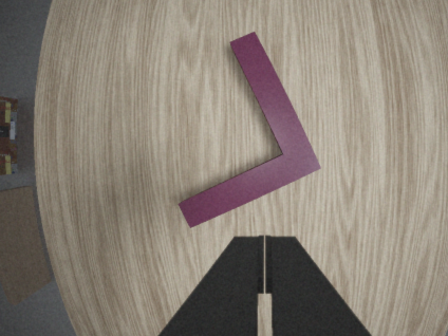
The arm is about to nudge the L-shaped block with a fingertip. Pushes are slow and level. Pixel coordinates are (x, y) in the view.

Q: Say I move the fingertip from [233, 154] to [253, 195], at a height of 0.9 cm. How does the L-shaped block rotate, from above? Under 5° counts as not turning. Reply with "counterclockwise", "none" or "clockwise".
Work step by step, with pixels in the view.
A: In the view, it goes mostly down.
The center of mass is at [257, 141].
The push's line passes left of the center of mass.
Pushing down, left of the center of mass, turns it counterclockwise.
Answer: counterclockwise
